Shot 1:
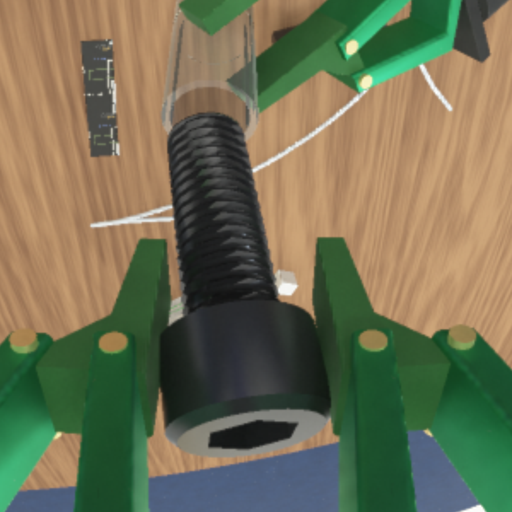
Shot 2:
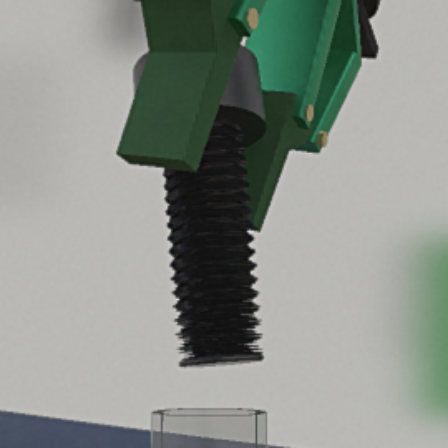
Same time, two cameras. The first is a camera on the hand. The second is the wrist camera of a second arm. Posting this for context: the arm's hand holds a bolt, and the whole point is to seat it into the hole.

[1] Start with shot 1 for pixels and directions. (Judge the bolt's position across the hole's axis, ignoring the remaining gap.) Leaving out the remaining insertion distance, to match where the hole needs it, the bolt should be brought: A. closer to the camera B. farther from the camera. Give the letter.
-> B
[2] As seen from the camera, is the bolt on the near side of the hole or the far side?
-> near
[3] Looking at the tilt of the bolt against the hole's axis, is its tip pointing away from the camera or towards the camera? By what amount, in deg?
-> 1° towards
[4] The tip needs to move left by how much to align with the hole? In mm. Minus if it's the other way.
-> -1
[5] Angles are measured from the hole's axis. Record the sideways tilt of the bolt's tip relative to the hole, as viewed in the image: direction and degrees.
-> Left, 8°
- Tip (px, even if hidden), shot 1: (205, 139)
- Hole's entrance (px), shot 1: (209, 118)
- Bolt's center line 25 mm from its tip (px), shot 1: (217, 218)
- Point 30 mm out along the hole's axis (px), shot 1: (206, 205)
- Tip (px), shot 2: (221, 364)
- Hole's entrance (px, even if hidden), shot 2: (209, 412)
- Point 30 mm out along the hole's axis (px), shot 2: (209, 281)
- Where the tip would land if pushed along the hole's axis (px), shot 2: (221, 412)
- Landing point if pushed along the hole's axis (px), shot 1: (206, 110)
